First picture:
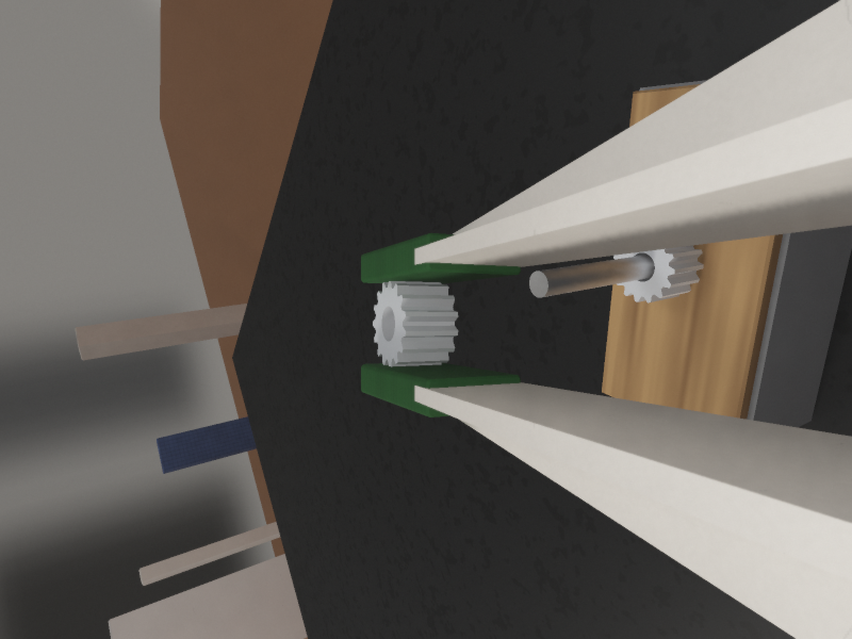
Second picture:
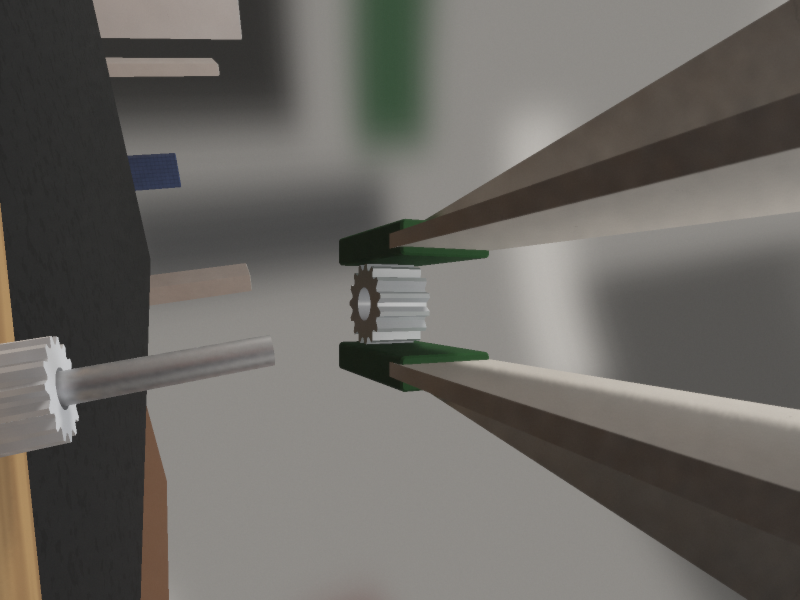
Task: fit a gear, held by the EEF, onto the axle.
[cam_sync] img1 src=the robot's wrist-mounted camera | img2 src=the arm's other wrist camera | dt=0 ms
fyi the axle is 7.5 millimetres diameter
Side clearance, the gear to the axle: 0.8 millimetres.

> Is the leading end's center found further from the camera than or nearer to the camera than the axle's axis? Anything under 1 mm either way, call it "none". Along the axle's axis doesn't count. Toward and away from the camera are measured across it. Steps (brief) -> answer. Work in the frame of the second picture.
The second picture: leading end at (364, 304), axle at (272, 350)
The first picture: leading end at (437, 323), axle at (538, 284)
Let g be the gap along the axis, d the offset away from the second picture's camera, and s the offset downward in the second picture
s ≈ -7.5 mm
In the second picture it looks 26.3 mm out along the axis: 1.0 g - 0.1 d = 26.3
In the first picture it looks 27.7 mm out along the axis: 0.74 g + 0.67 d - 0.1 s = 27.7
Solving: g = 27.3 mm, d = 10.1 mm
Answer: further
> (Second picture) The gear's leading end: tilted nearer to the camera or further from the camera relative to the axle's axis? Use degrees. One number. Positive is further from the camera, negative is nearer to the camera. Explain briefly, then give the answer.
Leading end at (364, 304)
10 mm back along its center line: (396, 303)
If it were straight, that would be at (397, 298)
The difference has a component of 1.3 px further from the camera
At about 1.21 px/mm, that's 1.3 / 1.21 = 1.1 mm
Its back end leans asin(1.1 / 10) = 6° that way, so its leading end points nearer to the camera
Answer: -6
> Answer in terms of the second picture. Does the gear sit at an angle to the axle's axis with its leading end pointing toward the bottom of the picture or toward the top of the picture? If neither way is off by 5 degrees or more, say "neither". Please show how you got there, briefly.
Leading end at (364, 304)
10 mm back along its center line: (396, 303)
If it were straight, that would be at (397, 298)
The difference has a component of 5.1 px toward the bottom of the picture
At about 3.54 px/mm, that's 5.1 / 3.54 = 1.4 mm
Its back end leans asin(1.4 / 10) = 8° that way, so its leading end points toward the top of the picture
Answer: up
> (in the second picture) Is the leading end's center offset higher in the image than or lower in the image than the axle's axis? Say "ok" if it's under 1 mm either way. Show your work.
Leading end at (364, 304), axle at (272, 350)
Gap along the axis ≈ 27.4 mm
Pushed straight on, it lands at (263, 320)
Its miss has a component of 30.4 px toward the top of the picture
Scale that way ≈ 4.03 px/mm
Offset = 30.4 / 4.03 = 7.5 mm
Answer: higher
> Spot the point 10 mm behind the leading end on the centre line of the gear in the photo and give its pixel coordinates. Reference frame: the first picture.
(403, 323)
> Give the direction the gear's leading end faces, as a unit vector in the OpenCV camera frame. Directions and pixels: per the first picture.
[0.91, -0.01, 0.42]
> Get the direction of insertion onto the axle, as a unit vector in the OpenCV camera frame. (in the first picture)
[0.85, -0.16, 0.49]
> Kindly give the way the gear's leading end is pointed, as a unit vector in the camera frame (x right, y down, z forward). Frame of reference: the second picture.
[-0.91, 0.01, -0.42]
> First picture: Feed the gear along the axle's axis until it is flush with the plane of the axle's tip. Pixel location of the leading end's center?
(515, 308)
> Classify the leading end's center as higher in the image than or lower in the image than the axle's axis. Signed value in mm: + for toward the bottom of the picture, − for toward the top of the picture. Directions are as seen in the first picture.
5.7
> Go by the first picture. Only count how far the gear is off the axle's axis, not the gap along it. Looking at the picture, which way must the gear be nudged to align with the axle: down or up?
Up
